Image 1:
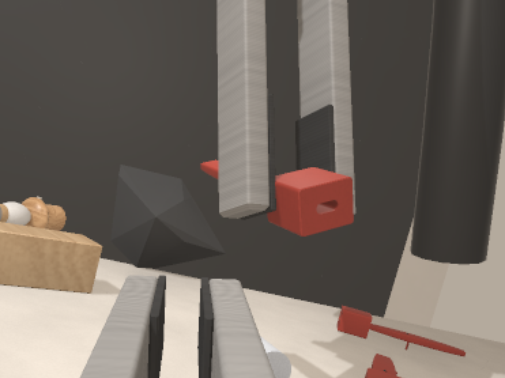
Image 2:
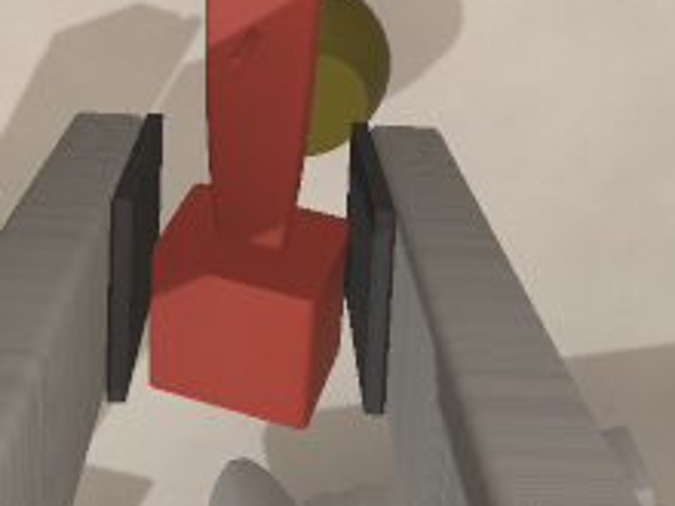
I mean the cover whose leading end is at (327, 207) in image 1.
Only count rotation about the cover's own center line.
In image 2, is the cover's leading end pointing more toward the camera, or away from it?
away

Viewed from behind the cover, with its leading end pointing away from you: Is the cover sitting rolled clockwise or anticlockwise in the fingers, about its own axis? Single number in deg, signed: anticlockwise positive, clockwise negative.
-18
